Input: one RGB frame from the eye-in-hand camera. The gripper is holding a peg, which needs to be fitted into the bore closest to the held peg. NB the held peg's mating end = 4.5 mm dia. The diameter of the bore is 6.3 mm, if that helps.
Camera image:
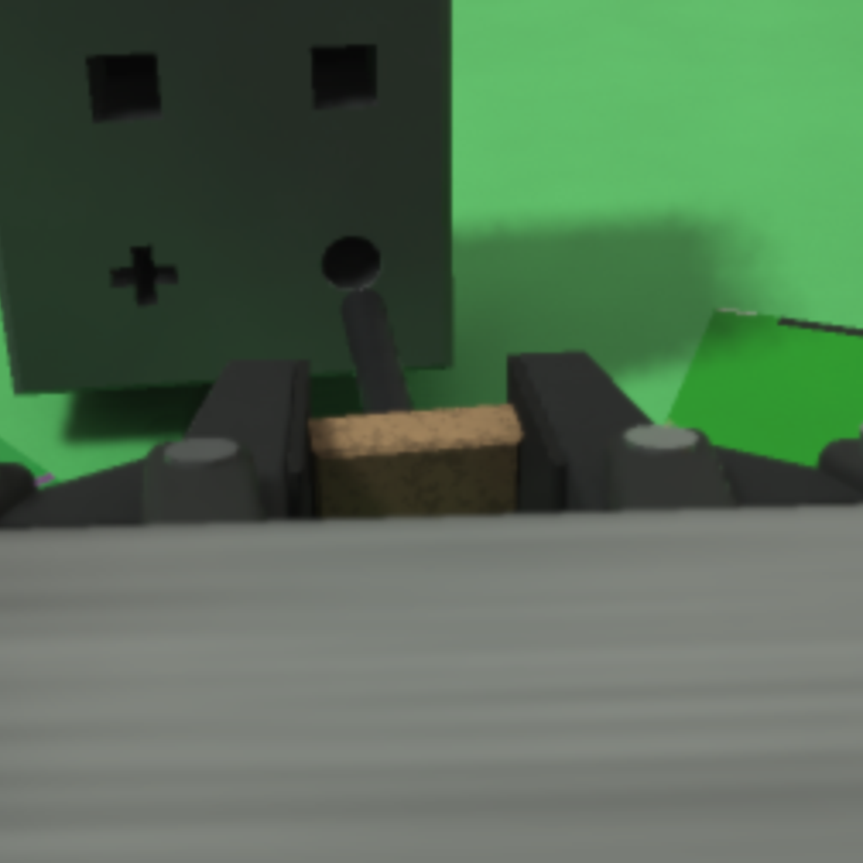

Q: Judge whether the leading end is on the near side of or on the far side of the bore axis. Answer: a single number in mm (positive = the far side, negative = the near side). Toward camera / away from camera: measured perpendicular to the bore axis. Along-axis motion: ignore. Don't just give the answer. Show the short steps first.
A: Leading end at x=362, y=308, bore at x=351, y=264
Gap along the axis ≈ 8.1 mm
Pushed straight in, it lands at x=357, y=274
Its miss has a component of 11.0 px to the far side
Scale that way ≈ 8.48 px/mm
Offset = 11.0 / 8.48 = 1.3 mm
Answer: 1.3
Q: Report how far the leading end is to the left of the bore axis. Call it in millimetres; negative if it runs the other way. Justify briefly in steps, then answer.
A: Leading end at x=362, y=308, bore at x=351, y=264
Gap along the axis ≈ 8.1 mm
Pushed straight in, it lands at x=357, y=274
Its miss has a component of 4.1 px right
Scale that way ≈ 9.37 px/mm
Offset = 4.1 / 9.37 = 0.4 mm
Answer: -0.4
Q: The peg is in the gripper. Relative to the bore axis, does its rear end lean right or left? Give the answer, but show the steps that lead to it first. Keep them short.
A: Leading end at x=362, y=308
30 mm back along its center line: x=406, y=480
If it were straight, that would be at x=388, y=467
The difference has a component of 15.7 px right
At about 11.92 px/mm, that's 15.7 / 11.92 = 1.3 mm
Its rear end leans asin(1.3 / 30) = 2° that way, so its leading end points left
Answer: right
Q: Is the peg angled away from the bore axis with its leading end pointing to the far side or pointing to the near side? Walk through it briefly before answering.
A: If it were straight, the peg would be seen about 27° from end-on
It's seen about 30° from end-on
Its rear end leans 30 - 27 = 3° to the far side, so its leading end points to the near side
Answer: near side
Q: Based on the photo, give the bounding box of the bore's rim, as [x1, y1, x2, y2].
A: [322, 237, 380, 290]
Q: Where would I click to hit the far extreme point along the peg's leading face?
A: x=365, y=326
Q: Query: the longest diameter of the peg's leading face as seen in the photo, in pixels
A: 44
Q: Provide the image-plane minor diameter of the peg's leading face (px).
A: 38
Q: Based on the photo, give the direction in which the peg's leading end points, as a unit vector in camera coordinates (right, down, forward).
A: [-0.14, -0.46, 0.88]
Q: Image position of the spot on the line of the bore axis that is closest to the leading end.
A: x=356, y=297
